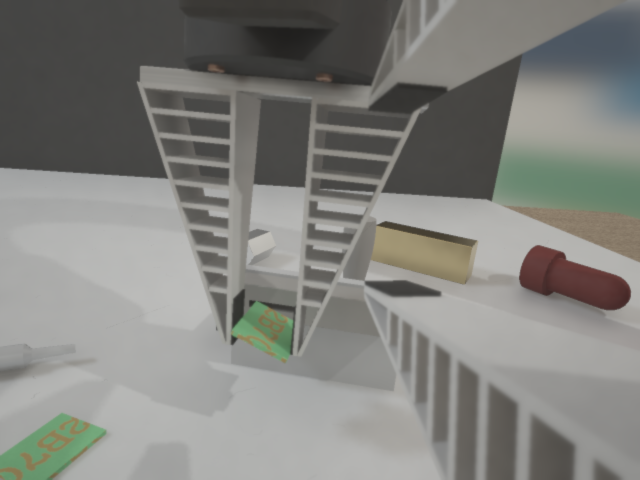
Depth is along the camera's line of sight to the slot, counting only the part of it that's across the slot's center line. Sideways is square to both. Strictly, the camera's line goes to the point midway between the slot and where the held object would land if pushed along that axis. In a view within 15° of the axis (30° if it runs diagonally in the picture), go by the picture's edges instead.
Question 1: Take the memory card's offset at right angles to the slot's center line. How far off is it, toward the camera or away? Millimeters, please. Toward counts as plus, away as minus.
+2.1 mm

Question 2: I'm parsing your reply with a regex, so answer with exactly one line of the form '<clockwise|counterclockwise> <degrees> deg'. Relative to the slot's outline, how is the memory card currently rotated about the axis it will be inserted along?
clockwise 21 deg

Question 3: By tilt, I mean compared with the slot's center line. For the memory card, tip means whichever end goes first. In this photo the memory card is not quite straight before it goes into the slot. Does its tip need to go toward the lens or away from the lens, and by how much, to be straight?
Toward the lens, 3°

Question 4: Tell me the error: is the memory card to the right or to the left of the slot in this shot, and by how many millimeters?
To the right, 3.4 millimeters

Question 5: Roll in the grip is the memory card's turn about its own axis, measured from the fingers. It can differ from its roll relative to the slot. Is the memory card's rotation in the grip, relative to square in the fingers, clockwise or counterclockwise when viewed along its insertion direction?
Clockwise

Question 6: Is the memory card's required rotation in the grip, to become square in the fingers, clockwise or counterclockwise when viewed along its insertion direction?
Counterclockwise
